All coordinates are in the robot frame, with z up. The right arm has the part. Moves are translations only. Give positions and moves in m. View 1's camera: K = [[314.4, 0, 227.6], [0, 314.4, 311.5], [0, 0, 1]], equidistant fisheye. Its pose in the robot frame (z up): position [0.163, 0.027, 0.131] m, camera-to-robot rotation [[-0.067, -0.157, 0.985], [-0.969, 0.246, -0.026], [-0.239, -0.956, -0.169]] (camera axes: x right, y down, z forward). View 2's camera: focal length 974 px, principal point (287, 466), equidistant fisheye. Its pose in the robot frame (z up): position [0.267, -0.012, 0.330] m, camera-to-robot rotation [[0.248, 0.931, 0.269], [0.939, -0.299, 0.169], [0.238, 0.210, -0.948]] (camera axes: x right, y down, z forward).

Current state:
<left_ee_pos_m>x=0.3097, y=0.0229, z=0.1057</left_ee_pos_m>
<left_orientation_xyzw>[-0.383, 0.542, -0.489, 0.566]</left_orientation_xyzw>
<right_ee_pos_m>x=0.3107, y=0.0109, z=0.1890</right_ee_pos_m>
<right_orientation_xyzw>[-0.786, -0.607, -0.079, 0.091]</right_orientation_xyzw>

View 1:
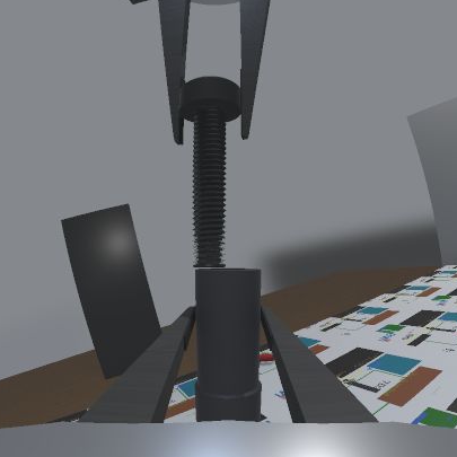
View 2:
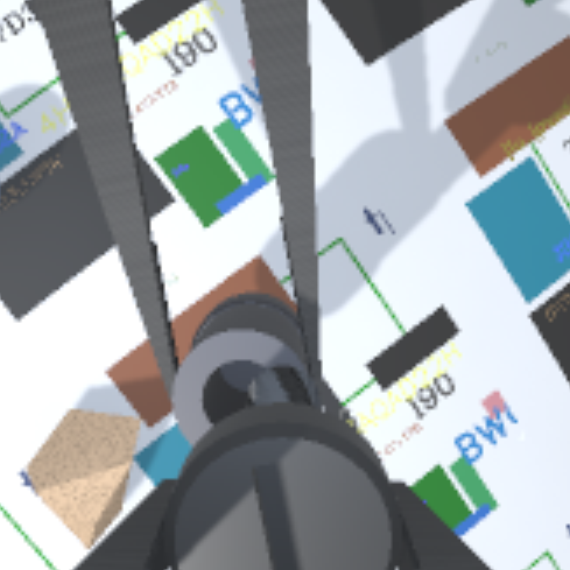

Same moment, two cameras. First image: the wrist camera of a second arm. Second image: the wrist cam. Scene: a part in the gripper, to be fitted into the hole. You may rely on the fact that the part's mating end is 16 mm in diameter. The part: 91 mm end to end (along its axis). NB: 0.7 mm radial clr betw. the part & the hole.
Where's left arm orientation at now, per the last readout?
[-0.383, 0.542, -0.489, 0.566]
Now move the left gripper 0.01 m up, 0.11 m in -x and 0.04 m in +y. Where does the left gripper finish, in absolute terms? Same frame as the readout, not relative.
x=0.1997, y=0.0629, z=0.1157
